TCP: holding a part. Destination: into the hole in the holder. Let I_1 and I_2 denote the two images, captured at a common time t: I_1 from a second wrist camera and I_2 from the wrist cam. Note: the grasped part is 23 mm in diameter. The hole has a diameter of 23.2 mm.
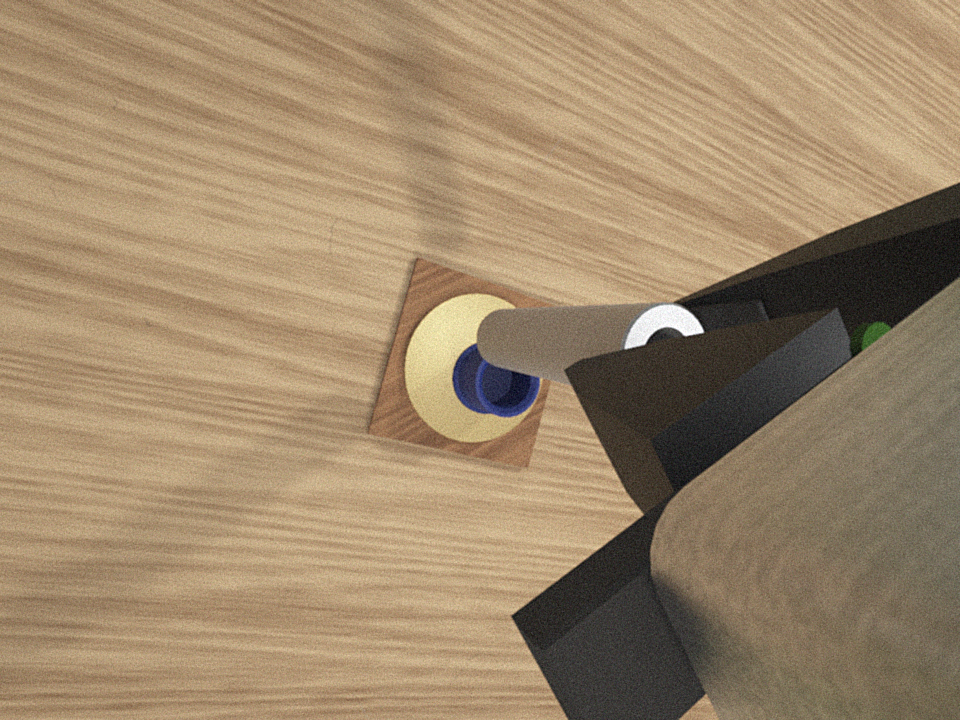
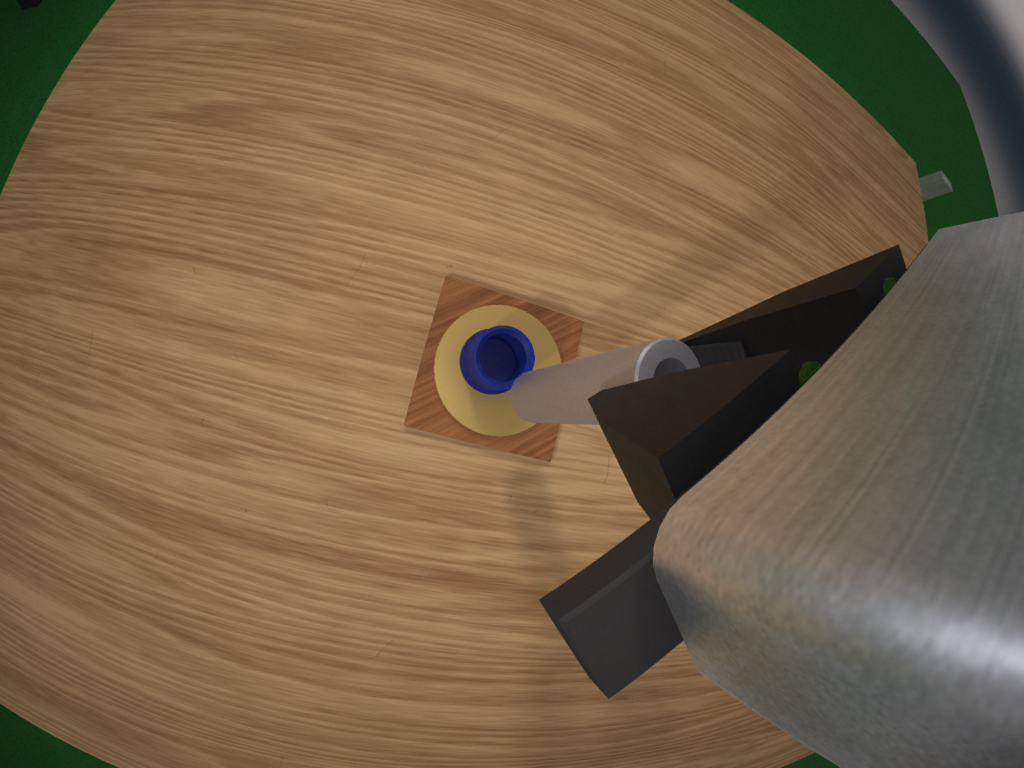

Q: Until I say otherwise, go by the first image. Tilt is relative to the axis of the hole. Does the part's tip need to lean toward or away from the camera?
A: It needs to lean toward the camera.
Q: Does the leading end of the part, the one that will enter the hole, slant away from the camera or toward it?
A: away
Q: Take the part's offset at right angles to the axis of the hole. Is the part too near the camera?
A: Yes
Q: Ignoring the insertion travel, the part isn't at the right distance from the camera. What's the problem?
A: It's too close to the camera.
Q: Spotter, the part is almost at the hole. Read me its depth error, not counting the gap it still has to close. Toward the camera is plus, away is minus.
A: +11.8 mm
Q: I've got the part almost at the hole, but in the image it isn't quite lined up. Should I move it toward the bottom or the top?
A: bottom
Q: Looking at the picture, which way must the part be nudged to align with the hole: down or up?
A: Down
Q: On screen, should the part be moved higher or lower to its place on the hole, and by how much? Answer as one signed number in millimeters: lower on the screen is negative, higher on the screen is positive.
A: -17.6 mm
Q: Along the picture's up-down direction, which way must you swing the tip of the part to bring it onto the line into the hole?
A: Downward
